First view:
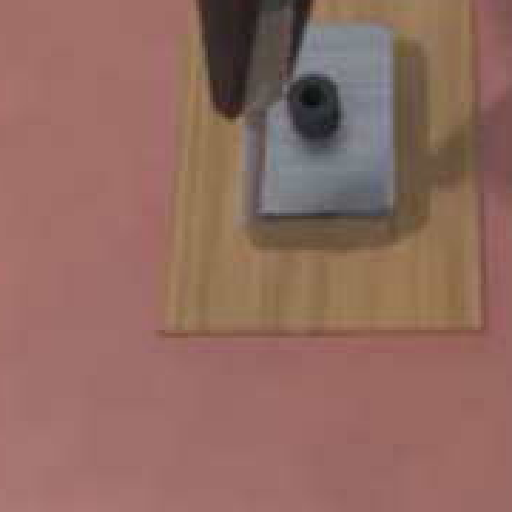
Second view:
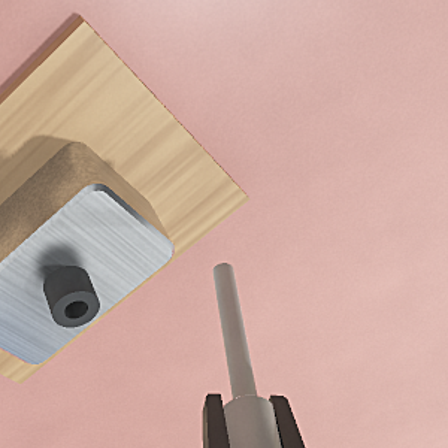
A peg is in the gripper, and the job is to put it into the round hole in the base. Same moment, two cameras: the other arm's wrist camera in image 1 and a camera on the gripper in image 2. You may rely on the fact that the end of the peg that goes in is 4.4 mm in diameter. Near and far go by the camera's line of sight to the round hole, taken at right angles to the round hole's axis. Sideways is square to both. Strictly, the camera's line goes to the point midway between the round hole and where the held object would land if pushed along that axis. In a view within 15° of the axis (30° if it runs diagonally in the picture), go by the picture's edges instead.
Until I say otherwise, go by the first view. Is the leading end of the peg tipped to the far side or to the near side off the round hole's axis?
near side

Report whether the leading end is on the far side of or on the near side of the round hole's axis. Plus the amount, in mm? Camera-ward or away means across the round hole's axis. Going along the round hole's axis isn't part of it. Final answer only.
26 mm to the near side

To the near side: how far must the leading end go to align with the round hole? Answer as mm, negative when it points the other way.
-26
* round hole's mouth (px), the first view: (312, 96)
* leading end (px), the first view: (248, 216)
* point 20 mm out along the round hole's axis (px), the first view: (303, 45)
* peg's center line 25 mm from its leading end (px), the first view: (254, 129)
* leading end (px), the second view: (223, 270)
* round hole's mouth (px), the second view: (76, 309)
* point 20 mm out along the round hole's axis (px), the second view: (101, 377)
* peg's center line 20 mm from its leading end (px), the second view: (235, 343)
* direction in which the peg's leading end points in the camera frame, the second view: [0.03, -0.72, 0.70]
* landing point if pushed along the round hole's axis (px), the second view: (208, 246)
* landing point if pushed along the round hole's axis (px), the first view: (254, 233)
